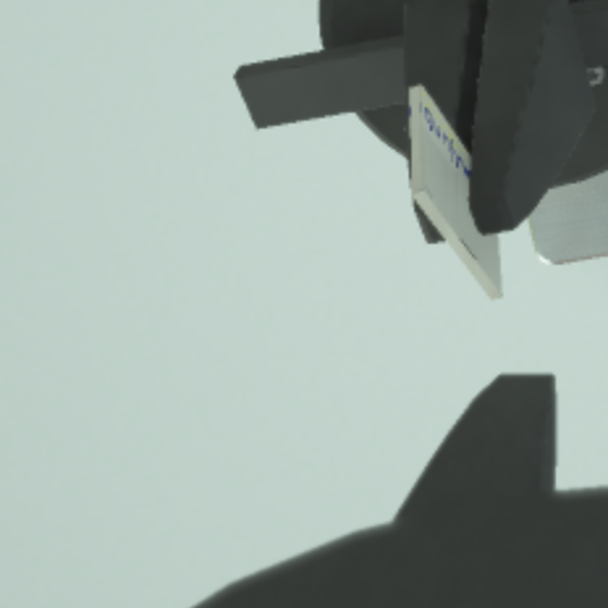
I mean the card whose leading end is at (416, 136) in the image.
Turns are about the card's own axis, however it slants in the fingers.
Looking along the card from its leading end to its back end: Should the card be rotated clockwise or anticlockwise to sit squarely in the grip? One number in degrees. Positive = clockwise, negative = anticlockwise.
6
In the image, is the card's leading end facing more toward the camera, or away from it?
toward
